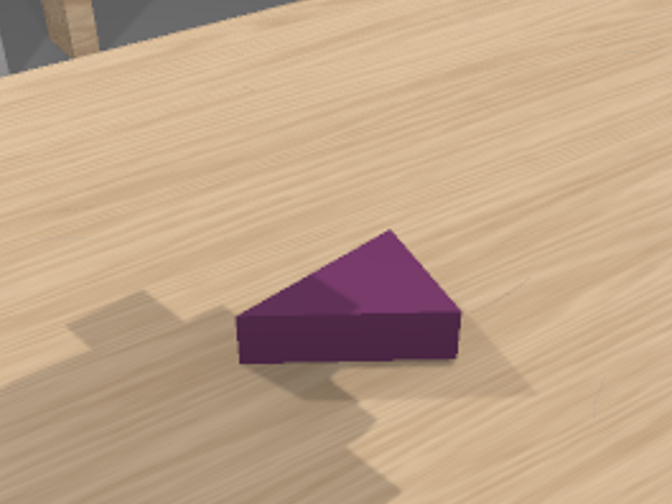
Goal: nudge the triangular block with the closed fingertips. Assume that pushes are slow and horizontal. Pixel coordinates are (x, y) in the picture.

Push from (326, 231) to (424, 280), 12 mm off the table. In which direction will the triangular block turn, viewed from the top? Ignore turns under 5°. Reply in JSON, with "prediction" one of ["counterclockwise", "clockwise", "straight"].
{"prediction": "clockwise"}

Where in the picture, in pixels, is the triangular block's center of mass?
(363, 307)

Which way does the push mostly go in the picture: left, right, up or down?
right
